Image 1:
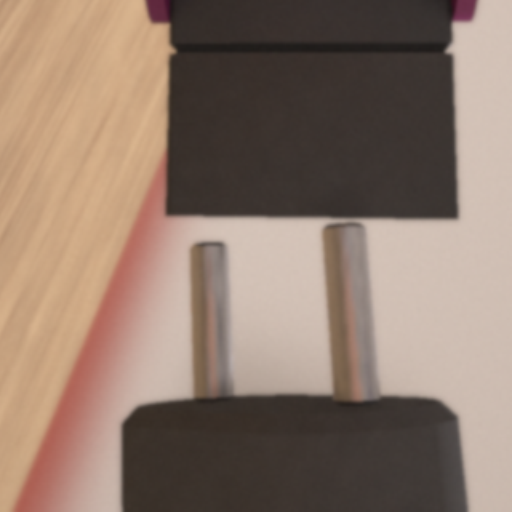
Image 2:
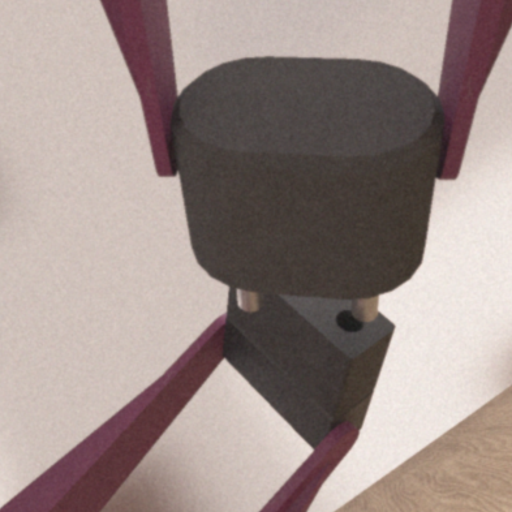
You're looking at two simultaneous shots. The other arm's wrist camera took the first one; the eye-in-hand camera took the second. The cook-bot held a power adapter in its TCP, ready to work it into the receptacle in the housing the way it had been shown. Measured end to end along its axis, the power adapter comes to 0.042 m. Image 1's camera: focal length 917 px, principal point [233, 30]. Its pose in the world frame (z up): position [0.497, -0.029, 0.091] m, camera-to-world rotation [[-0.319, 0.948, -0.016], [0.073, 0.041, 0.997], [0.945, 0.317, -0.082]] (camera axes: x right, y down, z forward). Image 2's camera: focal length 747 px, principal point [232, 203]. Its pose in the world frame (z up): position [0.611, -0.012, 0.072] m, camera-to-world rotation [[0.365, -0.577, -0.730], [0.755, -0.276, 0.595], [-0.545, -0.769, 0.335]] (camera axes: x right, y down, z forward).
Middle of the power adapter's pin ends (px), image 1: [271, 234]
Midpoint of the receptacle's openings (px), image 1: [310, 217]
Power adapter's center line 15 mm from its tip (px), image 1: [280, 389]
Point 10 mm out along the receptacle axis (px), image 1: [310, 312]
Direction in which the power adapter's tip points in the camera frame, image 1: [-0.04, -0.95, 0.31]
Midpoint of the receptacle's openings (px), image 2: [310, 287]
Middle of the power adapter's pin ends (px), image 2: [307, 308]
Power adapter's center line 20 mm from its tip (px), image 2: [306, 224]
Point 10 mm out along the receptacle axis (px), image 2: [318, 246]
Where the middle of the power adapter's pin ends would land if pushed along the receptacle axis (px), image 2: [305, 314]
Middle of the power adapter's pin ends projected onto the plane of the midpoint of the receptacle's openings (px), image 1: [271, 217]
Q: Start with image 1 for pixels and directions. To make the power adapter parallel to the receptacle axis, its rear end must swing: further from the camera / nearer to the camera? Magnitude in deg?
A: 8° further
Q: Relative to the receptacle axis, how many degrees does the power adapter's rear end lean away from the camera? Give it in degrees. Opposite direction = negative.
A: -8
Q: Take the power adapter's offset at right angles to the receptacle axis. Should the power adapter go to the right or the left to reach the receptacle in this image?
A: The right
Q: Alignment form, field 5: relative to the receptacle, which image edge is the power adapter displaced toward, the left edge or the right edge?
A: Left edge
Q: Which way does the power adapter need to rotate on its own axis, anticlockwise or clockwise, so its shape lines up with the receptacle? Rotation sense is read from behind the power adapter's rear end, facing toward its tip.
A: Clockwise
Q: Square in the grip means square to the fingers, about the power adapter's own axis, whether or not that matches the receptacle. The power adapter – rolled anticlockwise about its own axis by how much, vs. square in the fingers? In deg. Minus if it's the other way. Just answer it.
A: -5
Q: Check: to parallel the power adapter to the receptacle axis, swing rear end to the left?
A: Yes
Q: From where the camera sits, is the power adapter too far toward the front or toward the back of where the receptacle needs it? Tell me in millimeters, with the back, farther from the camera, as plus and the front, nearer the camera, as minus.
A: -5 mm
